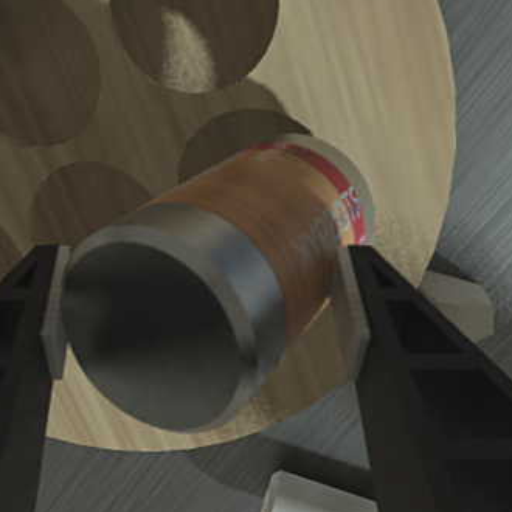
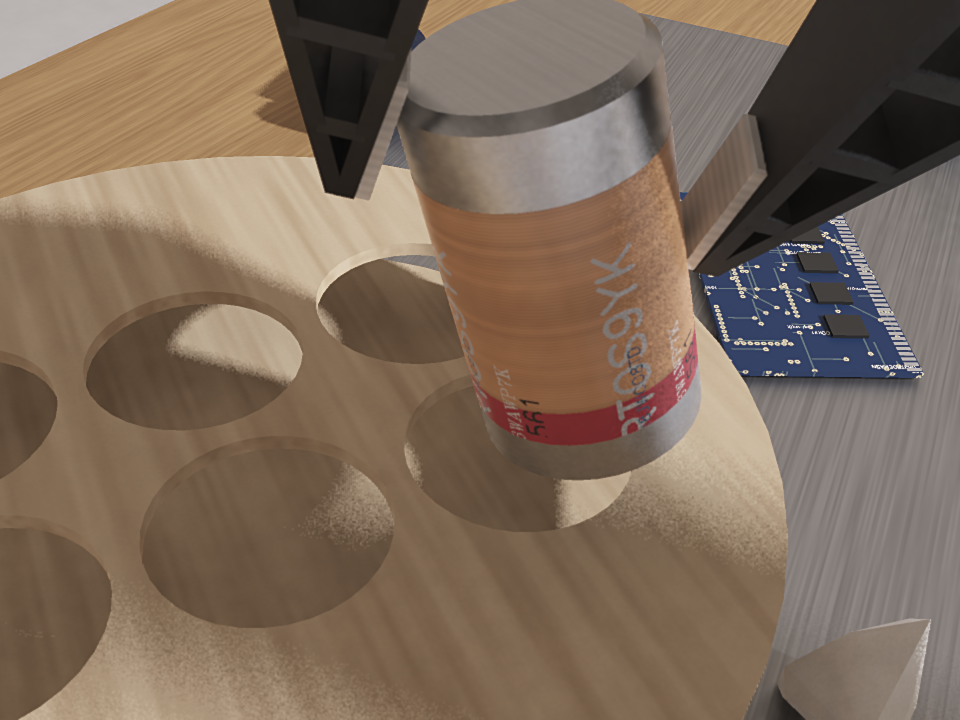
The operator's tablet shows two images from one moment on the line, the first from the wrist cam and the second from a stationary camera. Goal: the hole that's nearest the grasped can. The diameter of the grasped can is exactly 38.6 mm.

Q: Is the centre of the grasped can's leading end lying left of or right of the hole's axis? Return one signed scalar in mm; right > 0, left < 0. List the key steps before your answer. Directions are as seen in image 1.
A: Leading end at (297,210), hole at (253,189)
Gap along the axis ≈ 9.6 mm
Pushed straight in, it lands at (302,197)
Its miss has a component of 47.8 px right
Scale that way ≈ 3.91 px/mm
Offset = 47.8 / 3.91 = 12.2 mm
So: 12.2
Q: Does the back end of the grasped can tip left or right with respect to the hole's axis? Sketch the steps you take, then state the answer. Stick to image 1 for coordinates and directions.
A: Leading end at (297,210)
50 mm back along its center line: (199,293)
If it were straight, that would be at (266,311)
The difference has a component of 67.8 px left
At about 5.47 px/mm, that's 67.8 / 5.47 = 12.4 mm
Its back end leans asin(12.4 / 50) = 14° that way, so its leading end points right
So: left
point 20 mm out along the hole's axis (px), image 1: (238,218)
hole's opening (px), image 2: (518,444)
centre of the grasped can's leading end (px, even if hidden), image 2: (592,407)
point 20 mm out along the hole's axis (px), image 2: (526,361)
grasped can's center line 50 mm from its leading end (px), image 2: (544,167)
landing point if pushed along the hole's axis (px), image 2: (587,445)
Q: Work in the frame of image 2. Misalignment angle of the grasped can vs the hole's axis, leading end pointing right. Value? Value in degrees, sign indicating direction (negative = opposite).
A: 15
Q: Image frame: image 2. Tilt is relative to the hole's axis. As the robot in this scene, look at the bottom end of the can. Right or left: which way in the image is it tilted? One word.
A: right
